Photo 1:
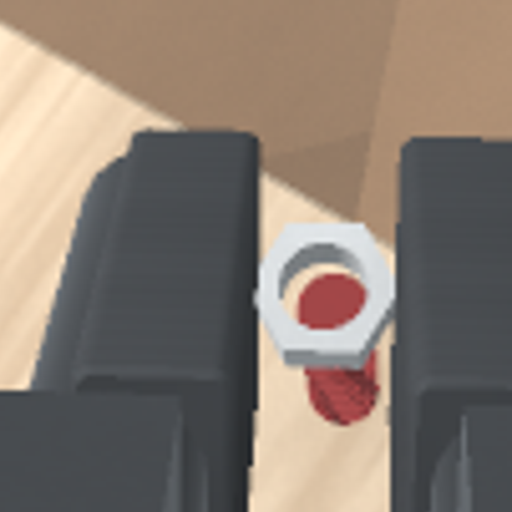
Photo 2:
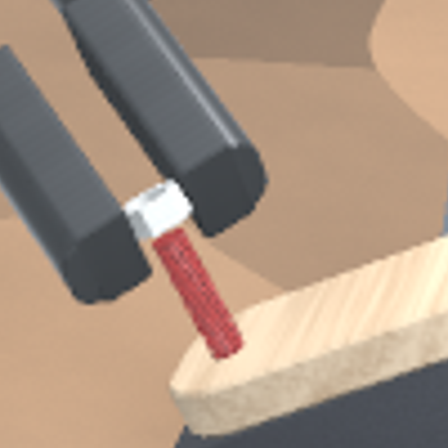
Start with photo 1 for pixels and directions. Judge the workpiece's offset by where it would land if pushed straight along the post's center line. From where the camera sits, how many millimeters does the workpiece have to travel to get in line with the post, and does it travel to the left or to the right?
0.6 mm, to the right
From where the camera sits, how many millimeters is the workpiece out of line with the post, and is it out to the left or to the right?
0.6 mm, to the left
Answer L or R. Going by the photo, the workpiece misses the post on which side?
L
